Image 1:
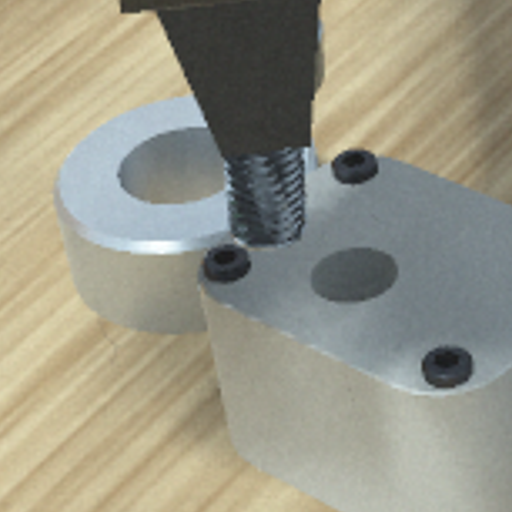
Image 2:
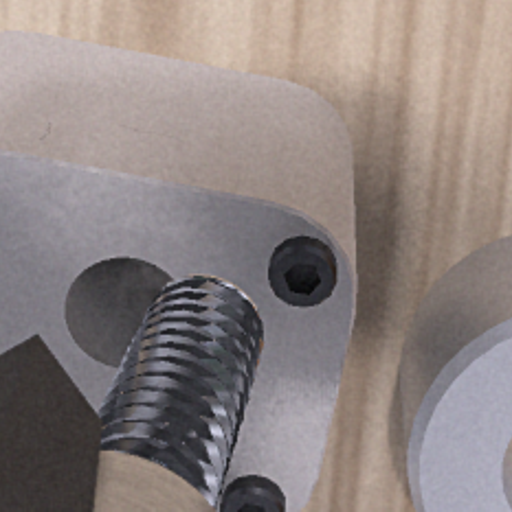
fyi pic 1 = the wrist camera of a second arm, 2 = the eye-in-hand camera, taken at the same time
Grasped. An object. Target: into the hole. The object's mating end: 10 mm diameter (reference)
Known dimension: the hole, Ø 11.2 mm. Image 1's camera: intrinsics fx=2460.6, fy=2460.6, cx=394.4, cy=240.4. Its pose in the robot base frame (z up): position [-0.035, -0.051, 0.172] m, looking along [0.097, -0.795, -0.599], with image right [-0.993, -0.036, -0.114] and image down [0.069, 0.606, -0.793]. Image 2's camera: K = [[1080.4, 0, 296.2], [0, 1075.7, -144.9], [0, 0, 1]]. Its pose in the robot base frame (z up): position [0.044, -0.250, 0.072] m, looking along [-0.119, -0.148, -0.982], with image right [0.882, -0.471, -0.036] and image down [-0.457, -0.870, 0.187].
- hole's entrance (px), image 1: (353, 274)
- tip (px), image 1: (267, 227)
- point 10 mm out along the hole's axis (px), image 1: (343, 211)
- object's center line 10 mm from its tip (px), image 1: (264, 164)
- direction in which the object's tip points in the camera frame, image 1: [0.01, 0.76, 0.65]
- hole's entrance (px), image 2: (126, 313)
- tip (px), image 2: (206, 325)
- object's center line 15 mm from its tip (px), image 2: (154, 460)
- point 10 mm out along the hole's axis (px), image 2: (102, 388)
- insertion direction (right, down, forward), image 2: [0.04, -0.19, 0.98]
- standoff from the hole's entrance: 8.6 mm
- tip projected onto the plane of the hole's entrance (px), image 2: (217, 266)
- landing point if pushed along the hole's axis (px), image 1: (277, 281)
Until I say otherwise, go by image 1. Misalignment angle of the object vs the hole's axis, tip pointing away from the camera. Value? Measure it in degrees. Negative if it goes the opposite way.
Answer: +4
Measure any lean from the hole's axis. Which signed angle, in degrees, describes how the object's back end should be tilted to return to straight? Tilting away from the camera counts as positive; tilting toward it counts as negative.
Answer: +4°
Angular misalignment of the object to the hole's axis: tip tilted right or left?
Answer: left
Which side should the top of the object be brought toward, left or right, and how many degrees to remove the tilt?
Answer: Left, 5°
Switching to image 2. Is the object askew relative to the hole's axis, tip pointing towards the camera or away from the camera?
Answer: towards
